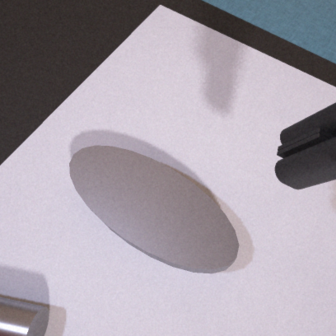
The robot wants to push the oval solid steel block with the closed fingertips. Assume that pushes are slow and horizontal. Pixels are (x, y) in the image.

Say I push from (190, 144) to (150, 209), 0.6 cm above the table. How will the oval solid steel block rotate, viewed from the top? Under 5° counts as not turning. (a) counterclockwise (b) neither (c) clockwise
b
